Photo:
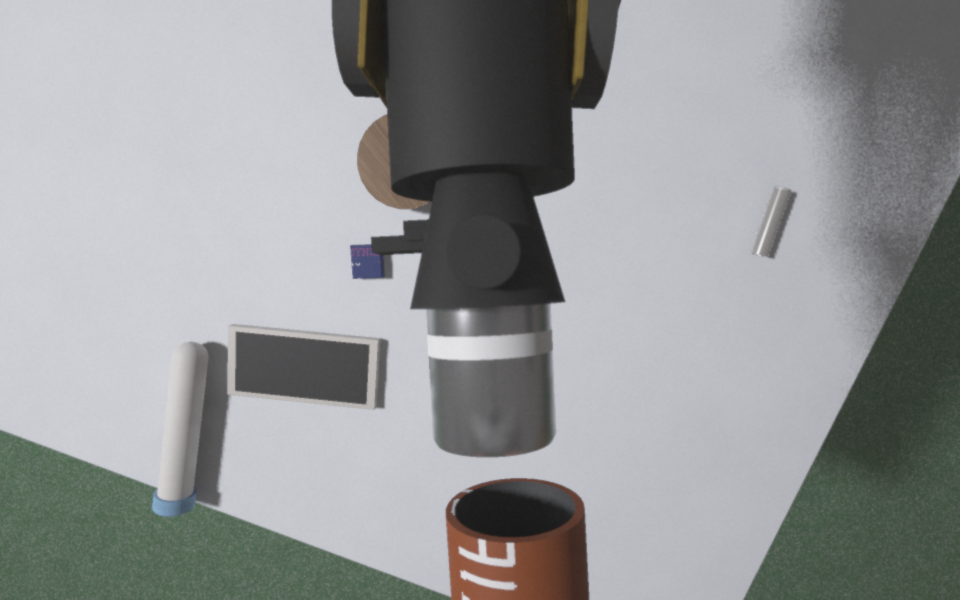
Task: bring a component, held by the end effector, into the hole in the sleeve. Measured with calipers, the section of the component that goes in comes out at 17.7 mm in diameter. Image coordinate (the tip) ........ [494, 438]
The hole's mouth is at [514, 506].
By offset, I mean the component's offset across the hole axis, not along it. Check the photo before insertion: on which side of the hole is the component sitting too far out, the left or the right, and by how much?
The left, 2.3 mm
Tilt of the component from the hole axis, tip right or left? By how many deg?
left, 1°
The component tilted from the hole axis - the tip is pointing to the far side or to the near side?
near side
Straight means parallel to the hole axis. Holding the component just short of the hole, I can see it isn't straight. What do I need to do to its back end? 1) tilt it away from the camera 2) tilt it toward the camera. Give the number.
2
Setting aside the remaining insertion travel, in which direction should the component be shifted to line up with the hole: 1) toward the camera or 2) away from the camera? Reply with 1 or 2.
2
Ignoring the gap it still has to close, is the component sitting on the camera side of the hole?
Yes
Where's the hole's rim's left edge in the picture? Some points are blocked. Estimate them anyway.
[454, 508]
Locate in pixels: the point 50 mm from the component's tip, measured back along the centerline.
[478, 87]
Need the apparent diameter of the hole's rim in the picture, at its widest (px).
121 px
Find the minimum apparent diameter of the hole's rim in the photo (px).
56 px
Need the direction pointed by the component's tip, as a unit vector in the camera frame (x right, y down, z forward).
[0.05, 1.00, 0.02]
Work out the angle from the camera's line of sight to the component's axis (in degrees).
74°
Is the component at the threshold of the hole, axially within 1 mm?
no
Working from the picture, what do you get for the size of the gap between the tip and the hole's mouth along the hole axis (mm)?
12.1 mm
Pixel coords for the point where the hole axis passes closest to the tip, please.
[509, 428]
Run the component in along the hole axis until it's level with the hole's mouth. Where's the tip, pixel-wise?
[499, 520]
